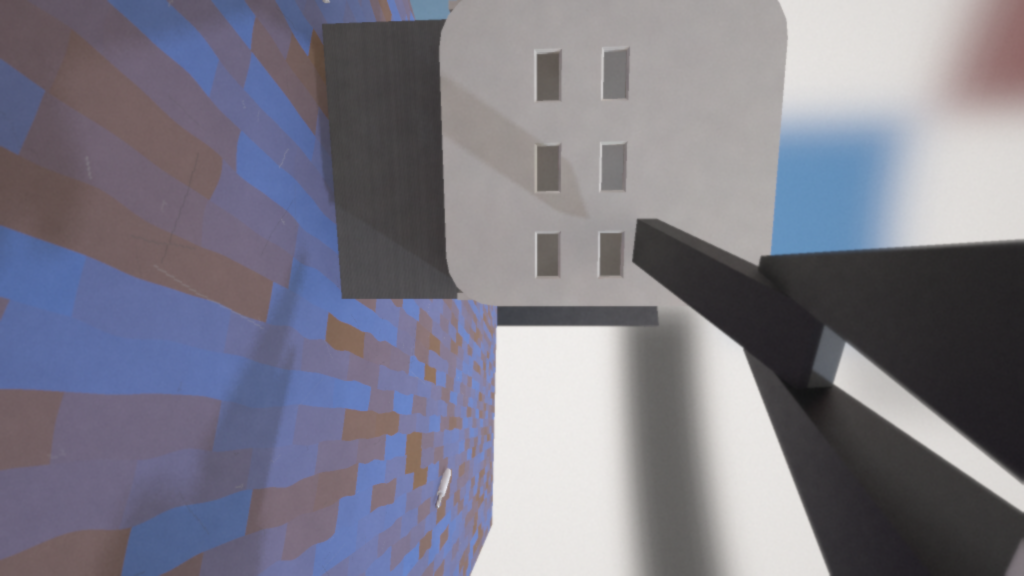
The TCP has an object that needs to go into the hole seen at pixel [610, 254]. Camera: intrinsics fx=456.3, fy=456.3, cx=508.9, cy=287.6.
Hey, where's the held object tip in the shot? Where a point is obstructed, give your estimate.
(642, 239)
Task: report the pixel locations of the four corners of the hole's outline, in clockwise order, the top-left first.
(600, 233), (622, 232), (621, 276), (599, 276)
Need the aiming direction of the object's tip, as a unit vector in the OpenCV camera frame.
[-0.11, -0.34, 0.93]
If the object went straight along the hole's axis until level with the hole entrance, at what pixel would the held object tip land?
(637, 238)
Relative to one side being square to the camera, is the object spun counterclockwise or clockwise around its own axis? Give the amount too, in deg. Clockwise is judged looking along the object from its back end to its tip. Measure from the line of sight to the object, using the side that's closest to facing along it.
30° counterclockwise
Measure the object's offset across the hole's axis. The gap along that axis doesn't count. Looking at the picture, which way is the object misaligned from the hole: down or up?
Up
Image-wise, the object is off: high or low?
High
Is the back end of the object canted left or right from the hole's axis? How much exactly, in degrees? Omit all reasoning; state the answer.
10° right
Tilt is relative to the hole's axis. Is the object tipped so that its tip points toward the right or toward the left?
Its tip points toward the left.
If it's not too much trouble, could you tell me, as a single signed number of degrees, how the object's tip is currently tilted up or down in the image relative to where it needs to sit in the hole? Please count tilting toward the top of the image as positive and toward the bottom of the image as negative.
+10°
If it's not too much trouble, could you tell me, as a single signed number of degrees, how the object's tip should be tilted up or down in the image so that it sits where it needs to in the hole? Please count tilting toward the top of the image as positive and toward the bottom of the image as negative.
-10°
